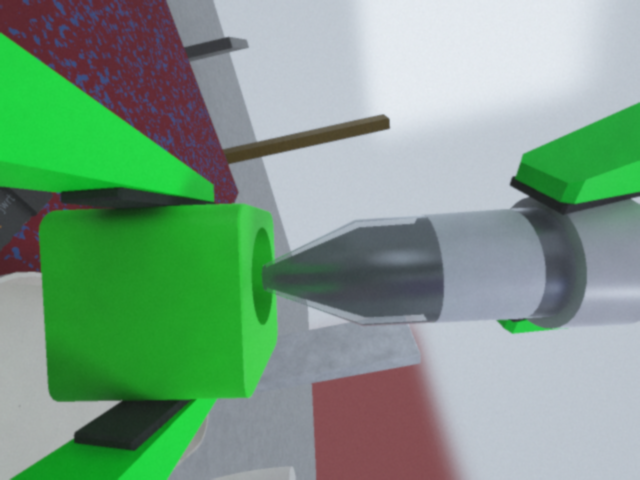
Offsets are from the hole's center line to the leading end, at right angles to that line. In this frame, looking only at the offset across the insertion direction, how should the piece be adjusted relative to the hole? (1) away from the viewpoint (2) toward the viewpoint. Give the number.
1

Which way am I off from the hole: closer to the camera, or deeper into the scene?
Closer to the camera.

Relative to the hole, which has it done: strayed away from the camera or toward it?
toward

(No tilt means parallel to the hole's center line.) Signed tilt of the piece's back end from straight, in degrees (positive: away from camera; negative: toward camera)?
-1.6°

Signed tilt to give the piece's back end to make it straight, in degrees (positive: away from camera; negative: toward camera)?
+1.6°

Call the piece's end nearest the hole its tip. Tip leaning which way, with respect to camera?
Away from the camera.

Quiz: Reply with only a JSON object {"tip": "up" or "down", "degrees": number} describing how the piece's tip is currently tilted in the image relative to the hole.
{"tip": "down", "degrees": 1.6}

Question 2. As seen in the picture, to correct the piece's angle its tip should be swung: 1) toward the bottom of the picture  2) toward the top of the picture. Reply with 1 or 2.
2
